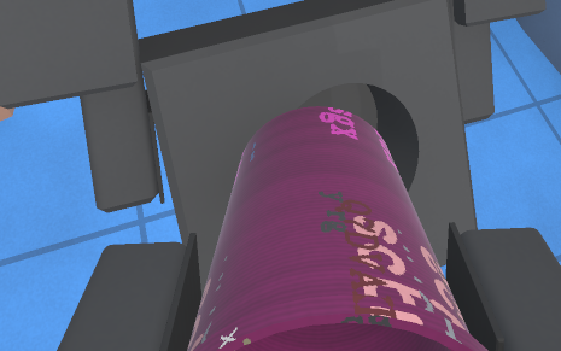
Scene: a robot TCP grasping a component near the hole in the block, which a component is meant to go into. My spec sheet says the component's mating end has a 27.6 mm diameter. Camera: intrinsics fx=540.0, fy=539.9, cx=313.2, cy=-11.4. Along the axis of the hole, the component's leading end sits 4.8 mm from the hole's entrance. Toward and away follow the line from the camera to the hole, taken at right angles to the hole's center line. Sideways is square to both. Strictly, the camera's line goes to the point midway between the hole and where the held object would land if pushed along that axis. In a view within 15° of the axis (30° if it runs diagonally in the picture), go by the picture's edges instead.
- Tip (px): x=316, y=176
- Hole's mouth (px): x=347, y=163
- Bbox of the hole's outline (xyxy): [268, 83, 418, 241]
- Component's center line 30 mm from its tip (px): x=326, y=321
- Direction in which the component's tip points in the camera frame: [-0.04, -0.26, 0.96]
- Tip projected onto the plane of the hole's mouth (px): x=307, y=165

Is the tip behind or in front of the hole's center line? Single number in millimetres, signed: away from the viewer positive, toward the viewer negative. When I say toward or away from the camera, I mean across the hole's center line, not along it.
-5.7

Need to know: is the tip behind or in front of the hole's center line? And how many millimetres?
In front, 5.7 mm

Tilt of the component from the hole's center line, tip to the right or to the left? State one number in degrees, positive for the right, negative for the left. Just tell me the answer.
19

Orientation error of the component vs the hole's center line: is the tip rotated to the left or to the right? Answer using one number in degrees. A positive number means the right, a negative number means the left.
19
